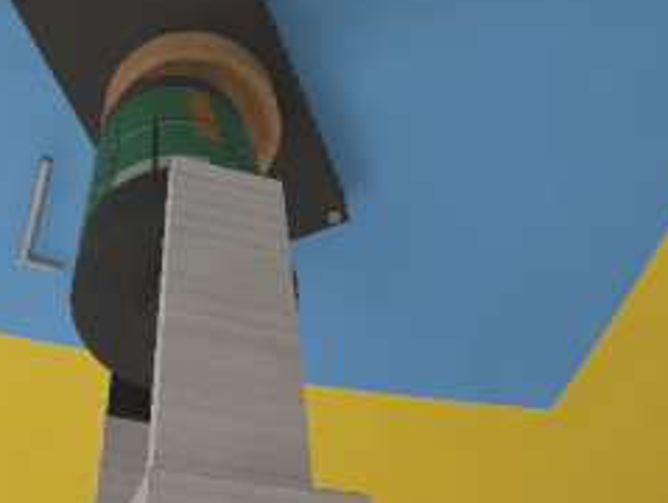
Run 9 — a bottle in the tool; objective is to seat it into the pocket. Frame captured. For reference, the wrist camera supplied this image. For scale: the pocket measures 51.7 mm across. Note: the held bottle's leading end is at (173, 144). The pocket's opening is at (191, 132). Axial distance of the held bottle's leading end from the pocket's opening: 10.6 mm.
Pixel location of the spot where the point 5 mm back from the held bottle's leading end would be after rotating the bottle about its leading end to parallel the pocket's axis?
(173, 152)
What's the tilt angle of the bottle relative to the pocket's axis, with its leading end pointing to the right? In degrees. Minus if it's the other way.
-2
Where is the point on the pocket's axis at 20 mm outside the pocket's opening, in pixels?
(191, 161)
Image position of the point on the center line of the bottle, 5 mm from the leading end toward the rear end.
(174, 150)
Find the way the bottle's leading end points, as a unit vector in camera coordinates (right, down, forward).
[-0.01, -0.40, 0.92]
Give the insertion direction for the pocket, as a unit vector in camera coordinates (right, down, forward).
[0.02, -0.52, 0.85]
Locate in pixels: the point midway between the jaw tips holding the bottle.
(188, 273)
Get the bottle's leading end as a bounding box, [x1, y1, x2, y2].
[105, 79, 241, 206]
